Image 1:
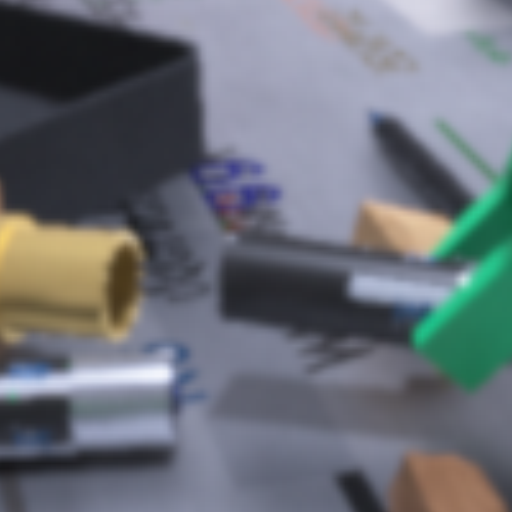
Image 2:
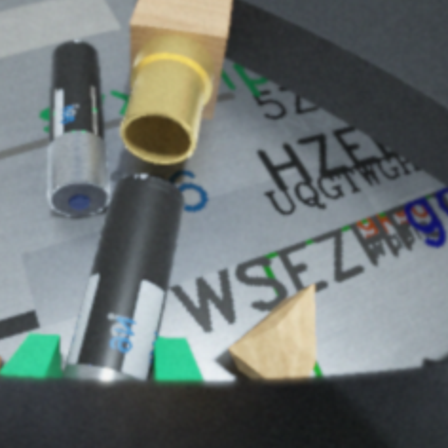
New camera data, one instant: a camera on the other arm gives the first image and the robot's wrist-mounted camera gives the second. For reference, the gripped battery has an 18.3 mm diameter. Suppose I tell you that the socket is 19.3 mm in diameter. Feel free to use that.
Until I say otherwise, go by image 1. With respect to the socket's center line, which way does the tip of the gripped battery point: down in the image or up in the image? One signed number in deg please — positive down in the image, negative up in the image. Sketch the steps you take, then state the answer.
Tip at (230, 275)
30 mm back along its center line: (380, 296)
If it were straight, that would be at (380, 290)
The difference has a component of 6.4 px down in the image
At about 5.21 px/mm, that's 6.4 / 5.21 = 1.2 mm
Its rear end leans asin(1.2 / 30) = 2° that way, so its tip points up in the image
Answer: -2
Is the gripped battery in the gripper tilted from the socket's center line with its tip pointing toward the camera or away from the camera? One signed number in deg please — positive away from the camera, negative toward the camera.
-1
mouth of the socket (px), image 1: (123, 287)
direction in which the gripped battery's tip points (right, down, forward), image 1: [-0.96, -0.19, 0.23]
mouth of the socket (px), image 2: (157, 139)
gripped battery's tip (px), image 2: (149, 195)
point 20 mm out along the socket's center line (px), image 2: (143, 196)
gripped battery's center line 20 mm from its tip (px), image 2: (132, 267)
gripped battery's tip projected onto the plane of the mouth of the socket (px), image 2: (164, 131)
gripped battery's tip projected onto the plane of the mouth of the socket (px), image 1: (125, 267)
